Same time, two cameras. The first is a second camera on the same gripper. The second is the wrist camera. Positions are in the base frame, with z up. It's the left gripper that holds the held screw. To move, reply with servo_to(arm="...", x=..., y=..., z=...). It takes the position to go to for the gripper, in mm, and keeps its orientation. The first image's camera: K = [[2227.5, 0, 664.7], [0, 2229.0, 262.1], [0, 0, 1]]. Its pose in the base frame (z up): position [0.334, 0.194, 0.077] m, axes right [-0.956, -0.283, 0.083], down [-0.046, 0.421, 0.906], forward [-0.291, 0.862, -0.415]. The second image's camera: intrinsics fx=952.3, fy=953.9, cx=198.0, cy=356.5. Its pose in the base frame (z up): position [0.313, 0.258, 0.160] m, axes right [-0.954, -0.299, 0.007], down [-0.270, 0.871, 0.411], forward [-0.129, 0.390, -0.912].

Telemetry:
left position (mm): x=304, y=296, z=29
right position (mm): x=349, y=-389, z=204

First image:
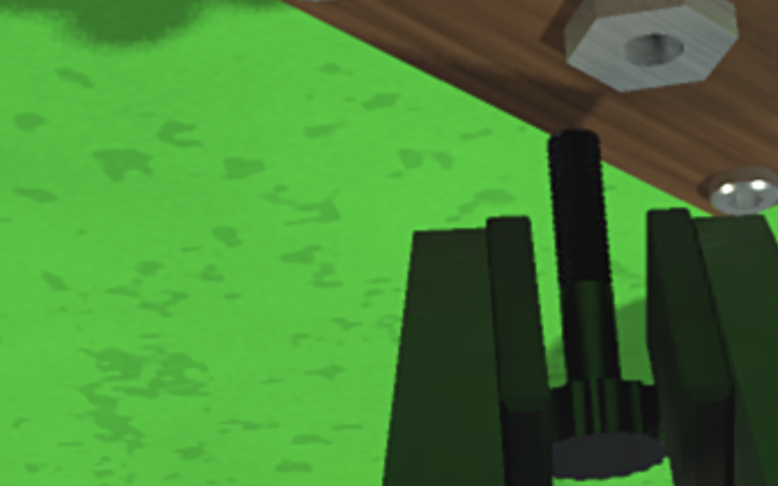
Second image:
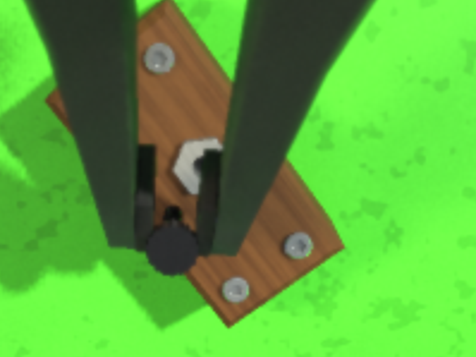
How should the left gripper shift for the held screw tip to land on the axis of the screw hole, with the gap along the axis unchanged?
servo_to(arm="left", x=302, y=288, z=29)

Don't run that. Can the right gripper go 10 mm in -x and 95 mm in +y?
servo_to(arm="right", x=339, y=-294, z=204)
